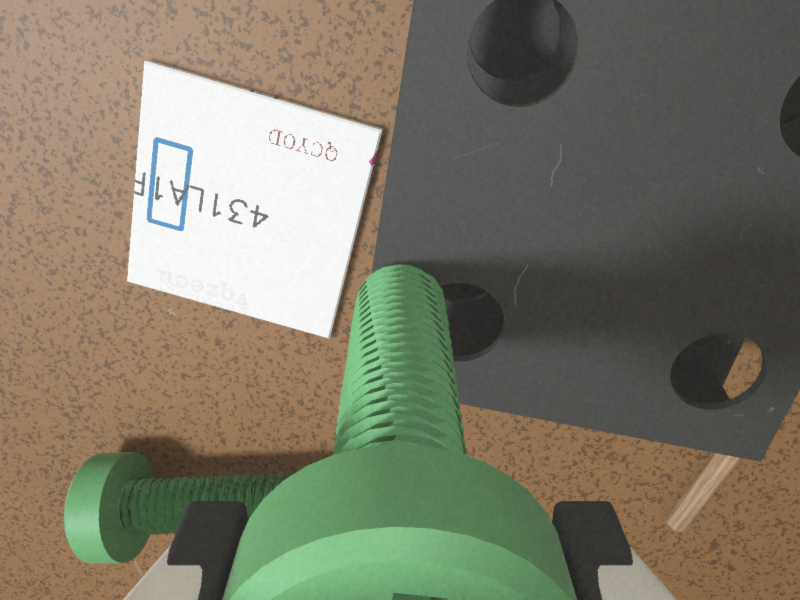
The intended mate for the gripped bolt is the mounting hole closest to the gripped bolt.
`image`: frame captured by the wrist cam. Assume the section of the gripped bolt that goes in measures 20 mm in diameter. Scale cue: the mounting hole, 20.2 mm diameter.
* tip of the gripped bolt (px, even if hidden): [399, 303]
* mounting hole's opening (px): [458, 323]
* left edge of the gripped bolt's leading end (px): [359, 300]
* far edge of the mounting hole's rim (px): [453, 361]
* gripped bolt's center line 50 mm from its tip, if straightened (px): [367, 452]
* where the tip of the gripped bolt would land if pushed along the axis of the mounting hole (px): [400, 301]
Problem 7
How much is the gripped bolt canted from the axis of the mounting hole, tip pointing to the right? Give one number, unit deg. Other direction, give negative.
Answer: -5.5
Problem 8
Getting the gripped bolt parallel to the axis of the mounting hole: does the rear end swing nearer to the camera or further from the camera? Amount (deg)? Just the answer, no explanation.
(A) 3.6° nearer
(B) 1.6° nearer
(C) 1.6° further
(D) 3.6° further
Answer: D
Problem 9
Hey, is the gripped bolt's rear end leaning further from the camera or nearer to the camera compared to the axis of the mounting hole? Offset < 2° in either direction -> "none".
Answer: nearer
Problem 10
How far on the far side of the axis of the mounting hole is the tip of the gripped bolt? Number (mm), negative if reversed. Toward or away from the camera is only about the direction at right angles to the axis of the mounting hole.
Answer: -3.6
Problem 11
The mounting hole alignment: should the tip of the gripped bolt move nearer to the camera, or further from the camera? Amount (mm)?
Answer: further, 3.6 mm
